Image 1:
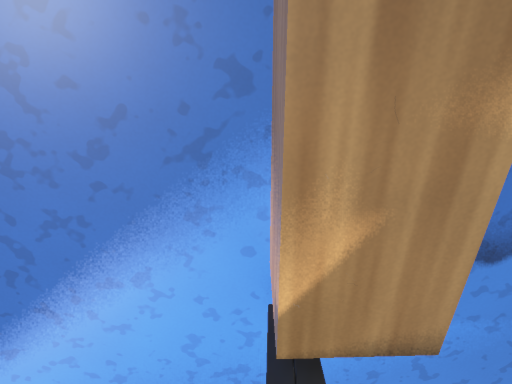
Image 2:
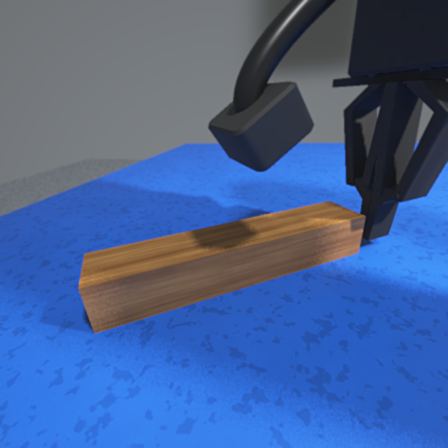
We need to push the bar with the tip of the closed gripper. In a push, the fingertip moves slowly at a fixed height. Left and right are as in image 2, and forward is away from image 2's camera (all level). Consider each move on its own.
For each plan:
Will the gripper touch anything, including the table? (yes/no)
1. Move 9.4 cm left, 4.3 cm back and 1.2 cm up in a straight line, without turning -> yes
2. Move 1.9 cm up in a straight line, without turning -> no
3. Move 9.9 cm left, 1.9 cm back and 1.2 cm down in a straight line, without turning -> yes
